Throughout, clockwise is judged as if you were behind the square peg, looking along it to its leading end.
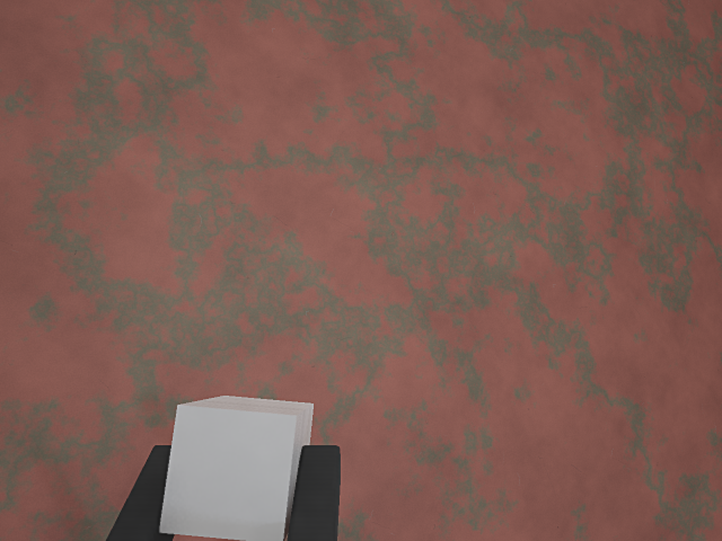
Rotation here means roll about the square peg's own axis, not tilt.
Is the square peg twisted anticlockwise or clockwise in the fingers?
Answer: Clockwise
